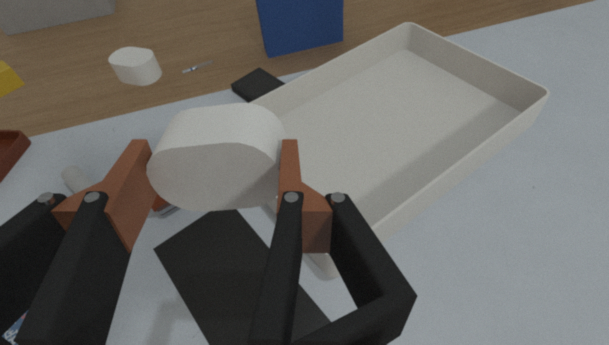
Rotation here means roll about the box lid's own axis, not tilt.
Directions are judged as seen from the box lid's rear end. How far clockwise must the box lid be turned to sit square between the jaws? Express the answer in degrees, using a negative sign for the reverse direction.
8.7
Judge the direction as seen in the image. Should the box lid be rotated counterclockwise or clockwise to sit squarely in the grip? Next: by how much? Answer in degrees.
8.7 degrees clockwise
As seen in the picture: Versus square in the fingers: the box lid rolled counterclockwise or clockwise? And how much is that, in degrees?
8.7 degrees counterclockwise
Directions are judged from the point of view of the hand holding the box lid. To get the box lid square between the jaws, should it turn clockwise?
Yes
